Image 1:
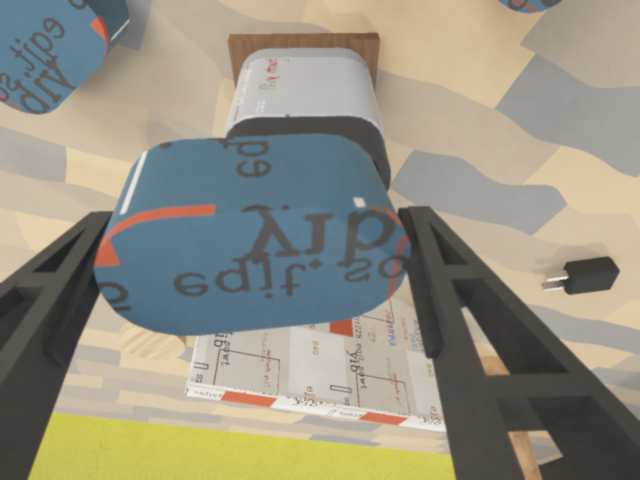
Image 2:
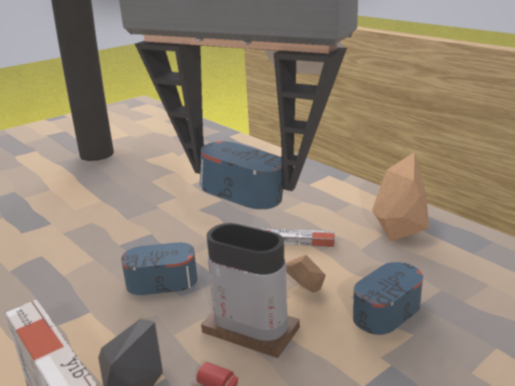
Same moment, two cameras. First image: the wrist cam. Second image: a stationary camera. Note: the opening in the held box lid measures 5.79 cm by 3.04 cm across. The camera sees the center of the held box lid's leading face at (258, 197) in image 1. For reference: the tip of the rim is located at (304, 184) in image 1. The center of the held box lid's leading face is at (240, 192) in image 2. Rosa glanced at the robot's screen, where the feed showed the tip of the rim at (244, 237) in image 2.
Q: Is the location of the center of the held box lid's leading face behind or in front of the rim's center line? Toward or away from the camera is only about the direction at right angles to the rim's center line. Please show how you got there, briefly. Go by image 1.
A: Image 1: leading end at (258, 197), rim at (304, 184)
Image 2: leading end at (240, 192), rim at (244, 237)
Let g be the gap along the axis, d the offset away from image 1's camera, and s the offset to the right in image 1
s ≈ -12.8 mm
In image 1 it looks 3.6 mm out along the axis: 0.62 g + 0.78 d + 0.06 s = 3.6
In image 2 it looks 32.0 mm out along the axis: 0.86 g - 0.4 d - 0.31 s = 32.0
Solving: g = 25.7 mm, d = -14.8 mm
=> In front
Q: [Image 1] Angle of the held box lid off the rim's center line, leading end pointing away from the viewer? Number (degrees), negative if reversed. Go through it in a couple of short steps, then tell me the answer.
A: Leading end at (258, 197)
20 mm back along its center line: (260, 251)
If it were straight, that would be at (250, 256)
The difference has a component of 5.2 px toward the viewer
At about 3.03 px/mm, that's 5.2 / 3.03 = 1.7 mm
Its rear end leans asin(1.7 / 20) = 5° that way, so its leading end points away from the viewer
=> 5
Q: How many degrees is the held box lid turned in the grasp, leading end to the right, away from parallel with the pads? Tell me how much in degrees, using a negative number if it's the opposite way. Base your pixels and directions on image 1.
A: -7
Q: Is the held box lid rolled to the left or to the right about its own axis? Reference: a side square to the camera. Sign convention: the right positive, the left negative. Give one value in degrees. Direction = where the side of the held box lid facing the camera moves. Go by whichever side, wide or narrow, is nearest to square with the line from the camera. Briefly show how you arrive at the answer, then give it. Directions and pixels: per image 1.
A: Across its leading end, its midline runs from (131, 205) to (376, 190)
Square to the camera, that would run from (129, 201) to (375, 194)
So it's rolled about 2° to the left
=> -2
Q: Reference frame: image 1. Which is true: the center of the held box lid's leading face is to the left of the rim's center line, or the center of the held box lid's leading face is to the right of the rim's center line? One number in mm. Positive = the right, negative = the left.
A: -12.8
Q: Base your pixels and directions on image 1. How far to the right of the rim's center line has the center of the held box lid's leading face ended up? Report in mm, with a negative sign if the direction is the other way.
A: -12.8
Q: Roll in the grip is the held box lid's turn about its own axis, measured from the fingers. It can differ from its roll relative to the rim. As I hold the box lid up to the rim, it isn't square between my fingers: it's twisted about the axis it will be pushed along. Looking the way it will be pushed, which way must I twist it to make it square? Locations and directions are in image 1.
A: Counterclockwise
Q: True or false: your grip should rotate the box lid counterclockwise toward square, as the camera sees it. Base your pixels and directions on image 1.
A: True
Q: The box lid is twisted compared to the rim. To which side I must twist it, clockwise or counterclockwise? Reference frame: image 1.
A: Counterclockwise
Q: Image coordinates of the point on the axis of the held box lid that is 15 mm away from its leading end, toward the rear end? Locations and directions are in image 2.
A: (242, 172)
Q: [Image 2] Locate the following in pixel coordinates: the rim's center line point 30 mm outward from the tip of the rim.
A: (242, 198)
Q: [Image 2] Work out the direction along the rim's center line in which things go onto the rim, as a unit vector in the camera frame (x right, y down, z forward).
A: [0.05, 0.90, 0.44]
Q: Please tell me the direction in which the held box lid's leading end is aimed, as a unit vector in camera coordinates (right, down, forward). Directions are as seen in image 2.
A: [-0.09, 0.90, 0.43]
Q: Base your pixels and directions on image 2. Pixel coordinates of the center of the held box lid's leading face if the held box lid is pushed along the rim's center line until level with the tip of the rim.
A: (242, 223)
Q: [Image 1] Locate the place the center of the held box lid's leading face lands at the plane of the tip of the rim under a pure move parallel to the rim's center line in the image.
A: (265, 142)
